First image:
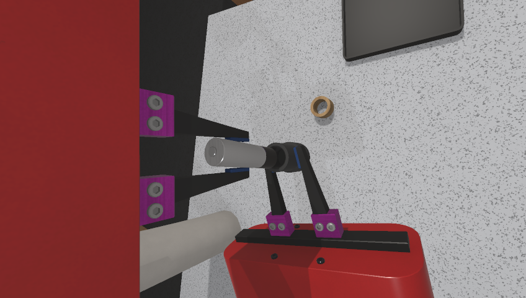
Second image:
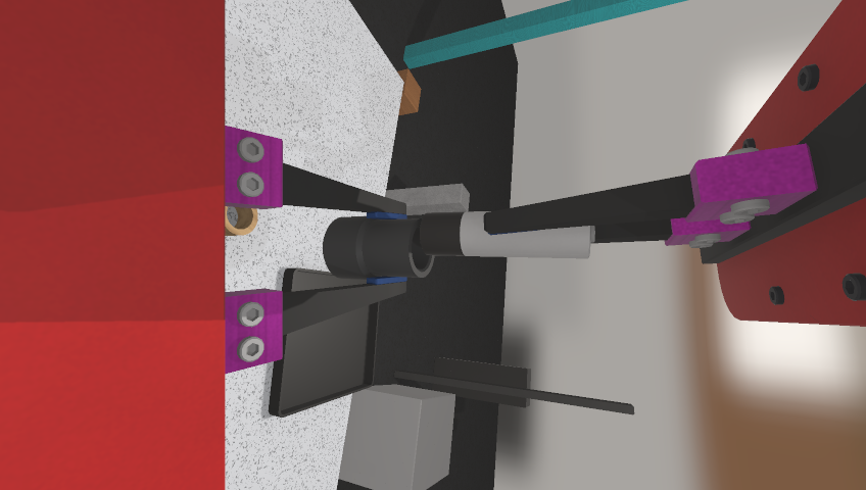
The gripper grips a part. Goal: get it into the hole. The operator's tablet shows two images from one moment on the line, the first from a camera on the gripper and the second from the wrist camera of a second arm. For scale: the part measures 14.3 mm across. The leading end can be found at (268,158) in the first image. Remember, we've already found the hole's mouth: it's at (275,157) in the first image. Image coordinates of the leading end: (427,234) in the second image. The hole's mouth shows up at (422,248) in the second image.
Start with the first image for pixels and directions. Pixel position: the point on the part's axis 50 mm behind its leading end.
(213,151)
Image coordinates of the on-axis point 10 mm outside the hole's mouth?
(267,157)
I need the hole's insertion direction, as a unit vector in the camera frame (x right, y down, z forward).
[0.56, 0.03, 0.83]
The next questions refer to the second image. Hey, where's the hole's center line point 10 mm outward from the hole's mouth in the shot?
(450,248)
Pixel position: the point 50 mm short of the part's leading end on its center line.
(589,233)
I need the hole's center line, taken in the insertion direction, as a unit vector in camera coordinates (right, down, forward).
[-0.91, 0.00, 0.42]
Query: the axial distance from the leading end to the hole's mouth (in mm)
1.4 mm
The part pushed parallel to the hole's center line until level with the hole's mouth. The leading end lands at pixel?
(423,234)
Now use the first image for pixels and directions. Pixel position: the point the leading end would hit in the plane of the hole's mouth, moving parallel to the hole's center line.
(269,158)
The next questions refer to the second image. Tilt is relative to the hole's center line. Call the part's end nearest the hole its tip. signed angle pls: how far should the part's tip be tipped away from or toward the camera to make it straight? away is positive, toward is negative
+3.9°
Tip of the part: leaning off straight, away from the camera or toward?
Toward
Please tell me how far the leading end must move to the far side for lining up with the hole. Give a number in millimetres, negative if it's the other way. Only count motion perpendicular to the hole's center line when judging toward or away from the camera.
-0.4
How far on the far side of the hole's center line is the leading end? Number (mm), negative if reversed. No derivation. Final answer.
0.4
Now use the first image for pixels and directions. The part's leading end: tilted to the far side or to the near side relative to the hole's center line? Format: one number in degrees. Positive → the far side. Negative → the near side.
-0.1
